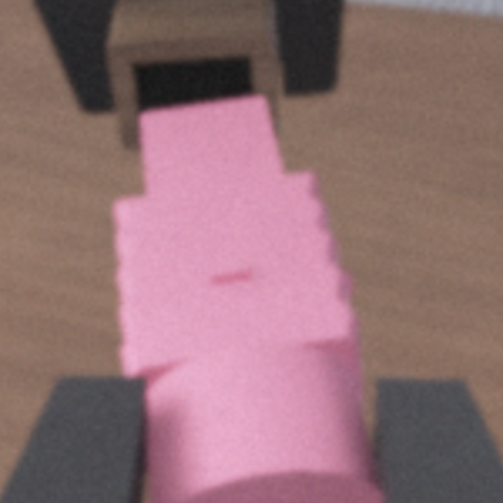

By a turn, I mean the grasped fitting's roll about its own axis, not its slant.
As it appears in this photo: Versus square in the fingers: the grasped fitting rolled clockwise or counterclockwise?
Counterclockwise
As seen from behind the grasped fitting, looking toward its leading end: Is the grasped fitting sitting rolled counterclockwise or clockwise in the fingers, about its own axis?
Counterclockwise
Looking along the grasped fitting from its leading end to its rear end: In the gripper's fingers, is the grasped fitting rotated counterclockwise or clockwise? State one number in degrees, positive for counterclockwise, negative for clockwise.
-6
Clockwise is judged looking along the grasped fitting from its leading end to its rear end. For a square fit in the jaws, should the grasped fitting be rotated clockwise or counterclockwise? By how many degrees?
Counterclockwise, 6 deg
